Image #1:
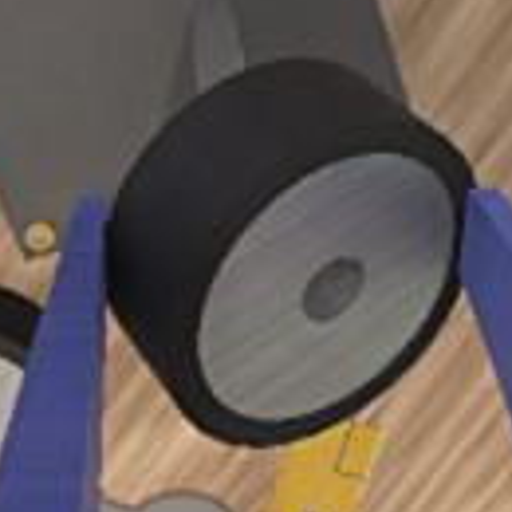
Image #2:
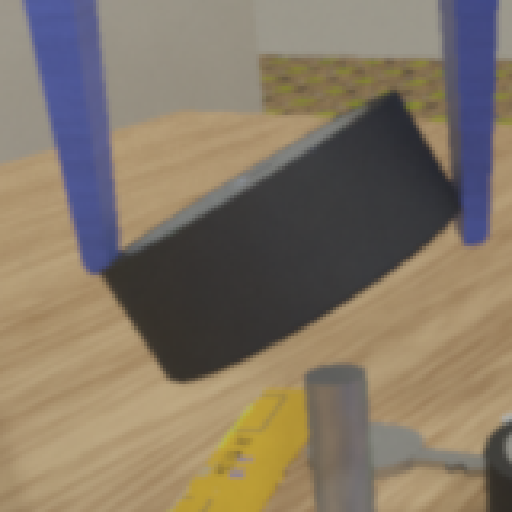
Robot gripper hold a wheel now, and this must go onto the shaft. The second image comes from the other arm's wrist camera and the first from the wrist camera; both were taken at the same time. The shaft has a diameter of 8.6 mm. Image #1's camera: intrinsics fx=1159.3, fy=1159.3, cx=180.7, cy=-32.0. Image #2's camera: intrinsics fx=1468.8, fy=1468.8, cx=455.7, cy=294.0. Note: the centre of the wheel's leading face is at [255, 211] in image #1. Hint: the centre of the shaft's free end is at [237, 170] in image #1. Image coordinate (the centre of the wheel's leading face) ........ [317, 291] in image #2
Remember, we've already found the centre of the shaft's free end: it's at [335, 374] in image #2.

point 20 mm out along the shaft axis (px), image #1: [249, 243]
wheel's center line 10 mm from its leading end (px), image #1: [297, 254]
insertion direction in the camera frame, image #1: [-0.03, -0.29, 0.96]
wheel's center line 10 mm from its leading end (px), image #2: [278, 228]
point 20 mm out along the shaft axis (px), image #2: [323, 232]
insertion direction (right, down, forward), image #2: [0.05, 0.95, 0.30]
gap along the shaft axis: 12 mm
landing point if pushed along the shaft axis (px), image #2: [324, 375]
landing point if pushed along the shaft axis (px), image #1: [247, 170]
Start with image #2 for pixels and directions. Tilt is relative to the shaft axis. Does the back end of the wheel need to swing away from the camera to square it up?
No
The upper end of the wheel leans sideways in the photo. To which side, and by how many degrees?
Left, 27°
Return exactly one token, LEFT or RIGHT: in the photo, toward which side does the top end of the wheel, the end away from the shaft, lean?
LEFT
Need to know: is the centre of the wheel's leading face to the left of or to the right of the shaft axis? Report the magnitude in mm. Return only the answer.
left, 1 mm
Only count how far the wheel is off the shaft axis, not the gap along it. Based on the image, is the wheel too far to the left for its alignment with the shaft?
Yes
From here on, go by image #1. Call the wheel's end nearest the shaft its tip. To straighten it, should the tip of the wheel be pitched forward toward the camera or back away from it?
The tip should be pitched back away from the camera.
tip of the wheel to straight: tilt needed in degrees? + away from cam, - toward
+13°
